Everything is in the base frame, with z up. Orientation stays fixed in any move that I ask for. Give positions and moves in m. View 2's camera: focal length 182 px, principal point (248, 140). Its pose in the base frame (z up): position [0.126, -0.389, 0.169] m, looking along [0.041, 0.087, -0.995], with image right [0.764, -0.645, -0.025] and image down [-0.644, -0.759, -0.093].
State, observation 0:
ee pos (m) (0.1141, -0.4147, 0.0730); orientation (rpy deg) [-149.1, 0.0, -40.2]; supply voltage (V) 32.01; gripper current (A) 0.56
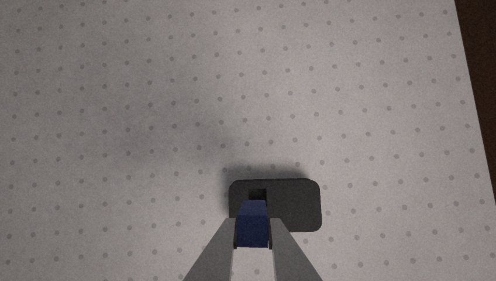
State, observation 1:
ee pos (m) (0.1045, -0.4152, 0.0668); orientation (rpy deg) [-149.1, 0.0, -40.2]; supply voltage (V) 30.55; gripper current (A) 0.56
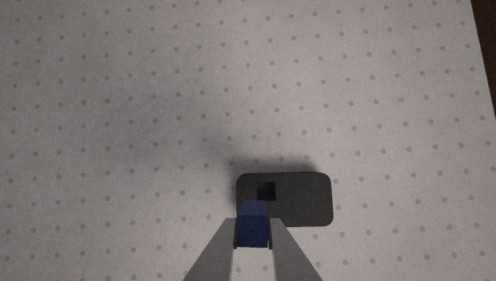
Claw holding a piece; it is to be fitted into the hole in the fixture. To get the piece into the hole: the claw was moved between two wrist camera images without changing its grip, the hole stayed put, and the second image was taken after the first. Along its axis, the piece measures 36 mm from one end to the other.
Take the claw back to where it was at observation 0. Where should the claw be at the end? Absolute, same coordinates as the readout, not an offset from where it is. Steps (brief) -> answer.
Now at (0.1045, -0.4152, 0.0668)
Move by (0.0096, 0.0005, 0.0062)
x: 0.1045 + 0.0096 = 0.1141
y: -0.4152 + 0.0005 = -0.4147
z: 0.0668 + 0.0062 = 0.0730
Answer: (0.1141, -0.4147, 0.0730)
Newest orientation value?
[-149.1, 0.0, -40.2]
